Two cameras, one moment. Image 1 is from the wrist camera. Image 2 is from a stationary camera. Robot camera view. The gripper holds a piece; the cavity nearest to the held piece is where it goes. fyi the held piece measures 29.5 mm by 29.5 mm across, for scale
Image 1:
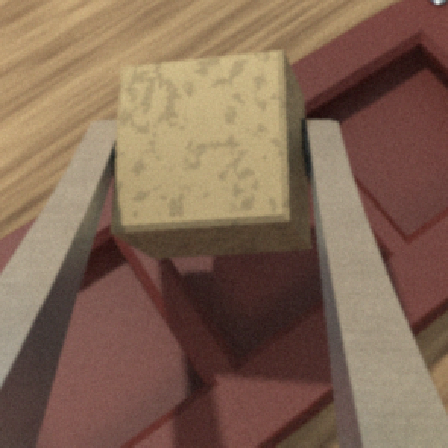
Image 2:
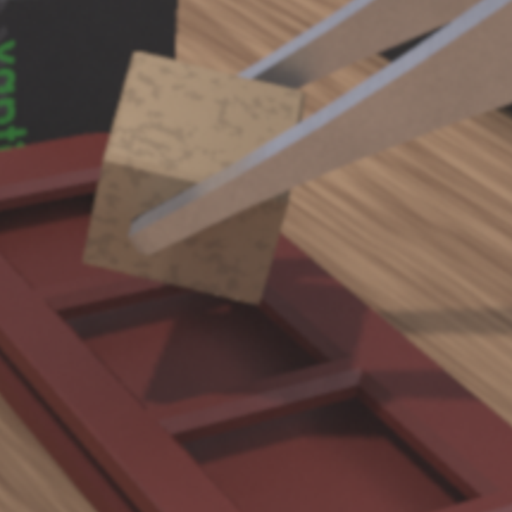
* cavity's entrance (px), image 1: (260, 233)
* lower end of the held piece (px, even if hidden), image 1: (231, 176)
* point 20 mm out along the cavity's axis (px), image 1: (260, 192)
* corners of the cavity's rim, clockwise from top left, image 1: (141, 213), (278, 127), (381, 252), (238, 357)
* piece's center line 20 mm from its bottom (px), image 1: (203, 144)
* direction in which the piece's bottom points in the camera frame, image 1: [0.21, 0.43, 0.88]
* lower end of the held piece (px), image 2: (182, 230)
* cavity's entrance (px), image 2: (193, 327)
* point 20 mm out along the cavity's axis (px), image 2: (198, 226)
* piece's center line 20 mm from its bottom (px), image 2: (205, 138)
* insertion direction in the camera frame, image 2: [-0.05, 0.88, 0.48]
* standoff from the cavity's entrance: 22 mm
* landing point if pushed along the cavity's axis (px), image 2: (176, 341)
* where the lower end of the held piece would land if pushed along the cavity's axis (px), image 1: (234, 222)

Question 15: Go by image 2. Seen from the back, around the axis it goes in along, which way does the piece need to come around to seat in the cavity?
Counterclockwise

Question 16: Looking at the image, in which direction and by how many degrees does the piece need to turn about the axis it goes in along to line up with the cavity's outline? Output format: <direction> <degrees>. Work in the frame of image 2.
counterclockwise 35.3

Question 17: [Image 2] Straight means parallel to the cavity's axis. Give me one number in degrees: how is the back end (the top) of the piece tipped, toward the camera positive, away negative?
+13.2°

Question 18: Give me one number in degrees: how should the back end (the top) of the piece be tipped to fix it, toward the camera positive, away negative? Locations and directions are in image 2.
-13.2°

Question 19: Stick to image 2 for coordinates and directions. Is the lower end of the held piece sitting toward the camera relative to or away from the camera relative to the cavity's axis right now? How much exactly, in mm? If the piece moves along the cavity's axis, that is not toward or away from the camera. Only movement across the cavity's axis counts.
toward, 5 mm

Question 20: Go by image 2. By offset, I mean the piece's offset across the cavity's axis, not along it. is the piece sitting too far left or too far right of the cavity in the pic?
too far left

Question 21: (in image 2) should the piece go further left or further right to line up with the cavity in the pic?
further right

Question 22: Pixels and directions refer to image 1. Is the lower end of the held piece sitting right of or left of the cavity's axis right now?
left

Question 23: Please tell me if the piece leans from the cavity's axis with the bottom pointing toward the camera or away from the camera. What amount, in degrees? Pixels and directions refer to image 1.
away, 9.5 degrees
